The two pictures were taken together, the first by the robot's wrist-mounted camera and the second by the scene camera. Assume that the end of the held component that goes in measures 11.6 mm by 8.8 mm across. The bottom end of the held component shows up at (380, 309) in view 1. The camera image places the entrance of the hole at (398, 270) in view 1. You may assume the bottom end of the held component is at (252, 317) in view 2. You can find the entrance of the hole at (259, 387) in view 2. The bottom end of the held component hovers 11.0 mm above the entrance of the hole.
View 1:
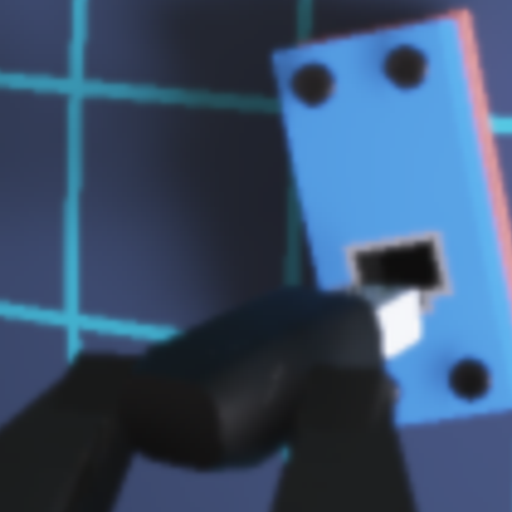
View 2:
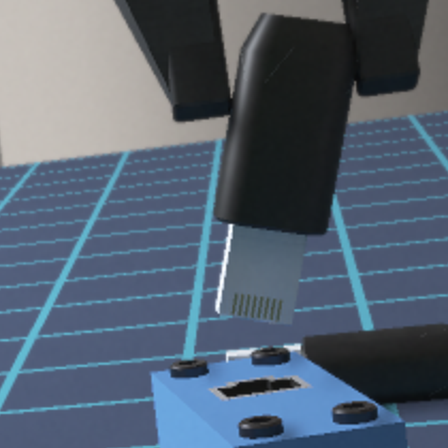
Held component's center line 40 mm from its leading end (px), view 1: (214, 399)
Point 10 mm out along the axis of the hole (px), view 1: (383, 285)
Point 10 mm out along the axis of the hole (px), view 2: (252, 327)
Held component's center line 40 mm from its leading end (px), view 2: (295, 70)
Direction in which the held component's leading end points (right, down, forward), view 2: [-0.12, 0.98, 0.18]
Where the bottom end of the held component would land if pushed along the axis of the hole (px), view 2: (260, 383)
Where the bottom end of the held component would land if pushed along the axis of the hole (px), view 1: (396, 291)
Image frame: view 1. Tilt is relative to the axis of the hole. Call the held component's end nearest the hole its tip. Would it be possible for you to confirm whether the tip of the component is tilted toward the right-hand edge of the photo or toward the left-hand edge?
It is tilted toward the right-hand edge.
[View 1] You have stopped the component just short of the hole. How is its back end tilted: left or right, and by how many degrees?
Left, 16°
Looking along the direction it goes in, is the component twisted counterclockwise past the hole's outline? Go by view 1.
No.
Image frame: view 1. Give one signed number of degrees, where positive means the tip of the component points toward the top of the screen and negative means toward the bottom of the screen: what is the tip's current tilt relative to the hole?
2
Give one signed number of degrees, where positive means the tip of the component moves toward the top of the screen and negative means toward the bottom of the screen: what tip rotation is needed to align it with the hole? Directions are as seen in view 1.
-2
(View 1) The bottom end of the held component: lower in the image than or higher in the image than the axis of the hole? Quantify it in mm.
Lower, 3 mm
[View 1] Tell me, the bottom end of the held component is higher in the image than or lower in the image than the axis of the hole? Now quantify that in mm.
Lower, 3 mm
